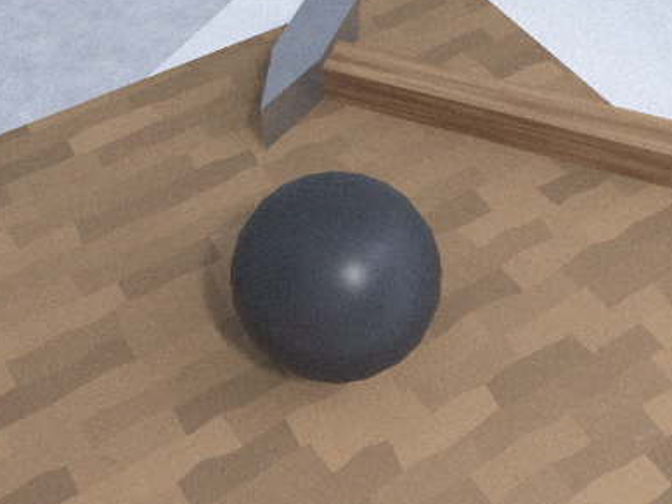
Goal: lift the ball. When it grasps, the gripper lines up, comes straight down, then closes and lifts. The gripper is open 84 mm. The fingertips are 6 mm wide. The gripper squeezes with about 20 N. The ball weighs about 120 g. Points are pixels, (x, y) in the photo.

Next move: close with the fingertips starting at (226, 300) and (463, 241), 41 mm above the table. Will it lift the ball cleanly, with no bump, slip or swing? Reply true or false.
true
